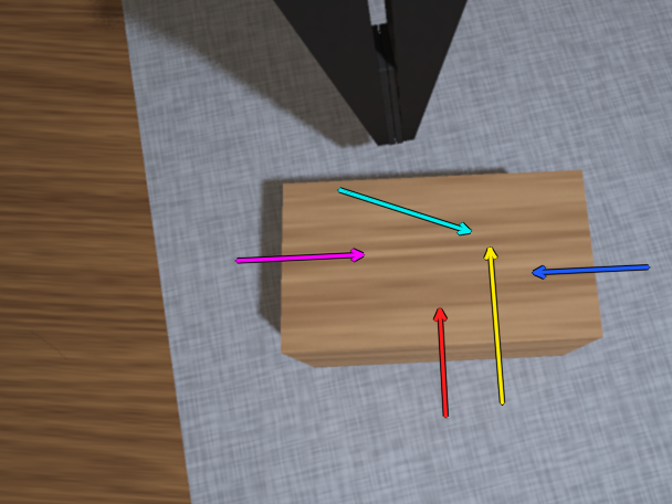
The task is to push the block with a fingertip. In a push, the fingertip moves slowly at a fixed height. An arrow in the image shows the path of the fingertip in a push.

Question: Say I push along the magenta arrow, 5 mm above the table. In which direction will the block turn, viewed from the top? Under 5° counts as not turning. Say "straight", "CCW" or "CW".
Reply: CW
